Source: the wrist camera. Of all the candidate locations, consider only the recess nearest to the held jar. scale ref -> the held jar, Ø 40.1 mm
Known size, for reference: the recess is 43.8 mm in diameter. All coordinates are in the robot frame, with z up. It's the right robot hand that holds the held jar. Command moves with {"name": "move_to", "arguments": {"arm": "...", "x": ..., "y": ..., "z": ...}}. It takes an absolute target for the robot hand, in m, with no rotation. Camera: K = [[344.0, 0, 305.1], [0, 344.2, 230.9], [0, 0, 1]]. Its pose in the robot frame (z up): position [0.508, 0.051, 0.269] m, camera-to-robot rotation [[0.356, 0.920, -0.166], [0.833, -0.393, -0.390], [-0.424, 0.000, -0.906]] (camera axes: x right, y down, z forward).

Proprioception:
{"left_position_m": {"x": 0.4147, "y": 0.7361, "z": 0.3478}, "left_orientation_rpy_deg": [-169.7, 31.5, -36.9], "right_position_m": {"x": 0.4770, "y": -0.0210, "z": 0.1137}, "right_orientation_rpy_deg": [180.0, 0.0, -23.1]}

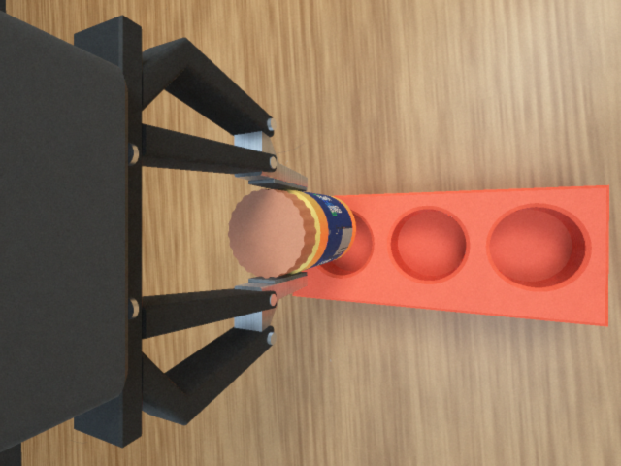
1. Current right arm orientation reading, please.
[180.0, 0.0, -23.1]

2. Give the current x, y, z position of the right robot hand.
{"x": 0.4770, "y": -0.0210, "z": 0.1137}

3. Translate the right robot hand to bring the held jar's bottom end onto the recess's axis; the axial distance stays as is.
{"name": "move_to", "arguments": {"arm": "right", "x": 0.4861, "y": -0.0242, "z": 0.1137}}
